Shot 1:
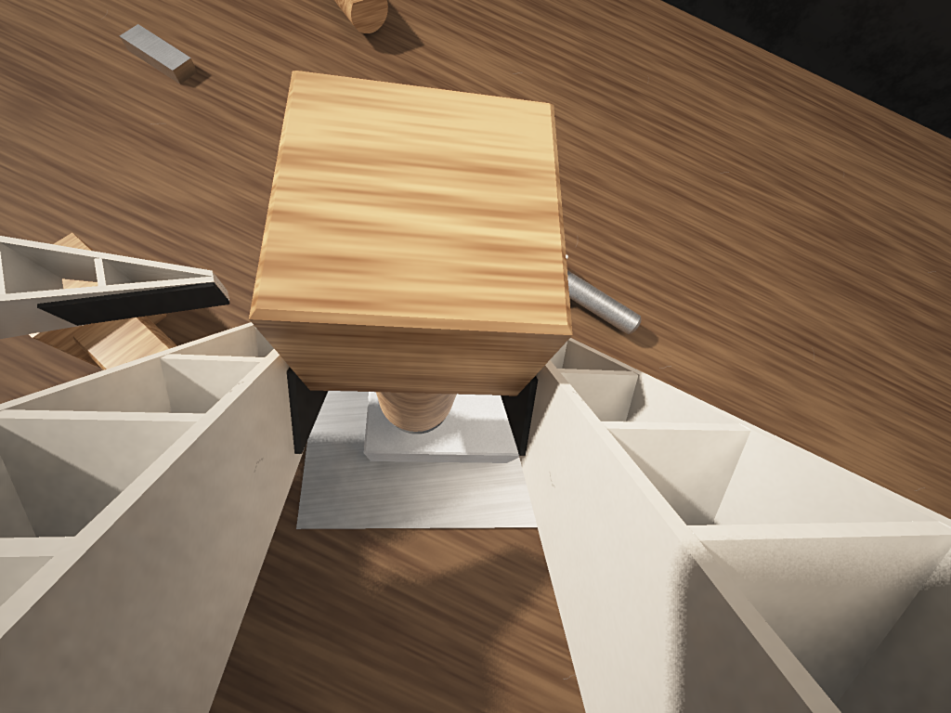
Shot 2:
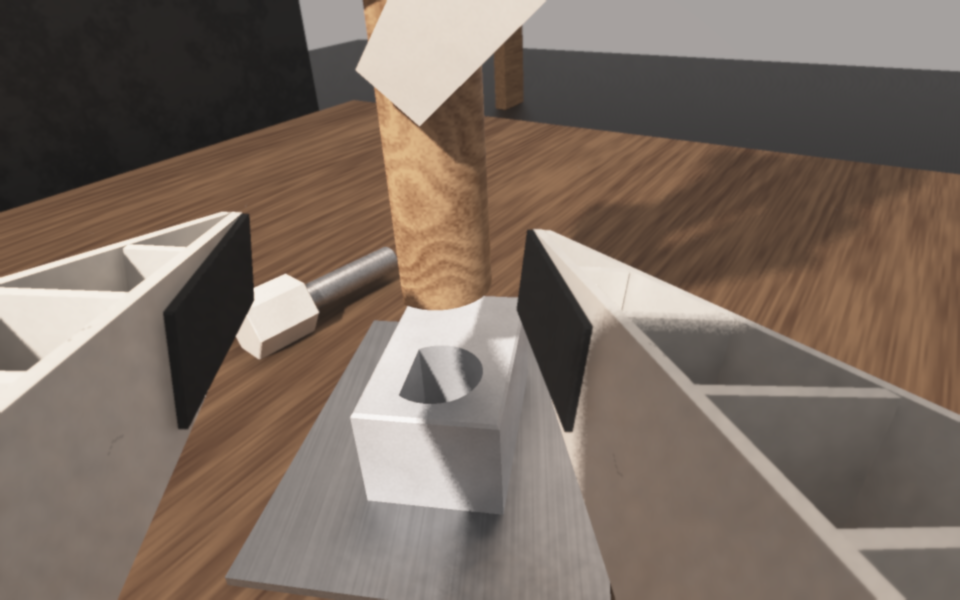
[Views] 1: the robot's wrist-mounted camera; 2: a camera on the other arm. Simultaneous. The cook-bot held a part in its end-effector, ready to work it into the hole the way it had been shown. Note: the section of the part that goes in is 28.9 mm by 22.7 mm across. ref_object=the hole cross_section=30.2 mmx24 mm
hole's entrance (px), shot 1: (417, 401)
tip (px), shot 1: (416, 394)
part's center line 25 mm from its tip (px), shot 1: (417, 376)
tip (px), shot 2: (442, 284)
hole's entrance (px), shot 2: (435, 372)
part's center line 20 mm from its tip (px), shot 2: (436, 220)
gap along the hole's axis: 33.1 mm
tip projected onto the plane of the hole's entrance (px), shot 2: (450, 374)
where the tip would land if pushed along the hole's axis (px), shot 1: (416, 412)
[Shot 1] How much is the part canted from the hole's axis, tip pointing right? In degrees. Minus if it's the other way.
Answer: 0.0
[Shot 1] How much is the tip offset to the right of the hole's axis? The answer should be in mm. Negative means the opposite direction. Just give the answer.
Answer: -0.4
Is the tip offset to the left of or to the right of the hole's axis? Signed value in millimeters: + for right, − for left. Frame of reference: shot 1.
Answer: -0.4
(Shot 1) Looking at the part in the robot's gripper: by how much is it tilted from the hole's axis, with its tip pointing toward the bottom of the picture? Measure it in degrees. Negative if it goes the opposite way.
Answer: 0.0
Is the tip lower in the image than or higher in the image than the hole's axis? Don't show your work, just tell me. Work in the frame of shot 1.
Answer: lower
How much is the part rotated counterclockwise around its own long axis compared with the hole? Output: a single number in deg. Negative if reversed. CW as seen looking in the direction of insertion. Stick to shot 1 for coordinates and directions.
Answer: +0.5
